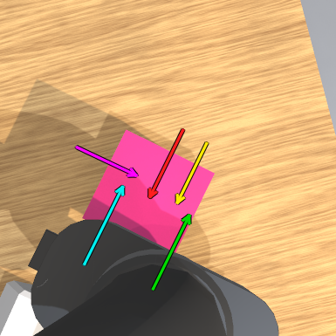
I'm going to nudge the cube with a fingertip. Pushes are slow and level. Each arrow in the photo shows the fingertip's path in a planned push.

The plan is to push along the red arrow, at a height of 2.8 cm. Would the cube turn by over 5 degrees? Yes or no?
No
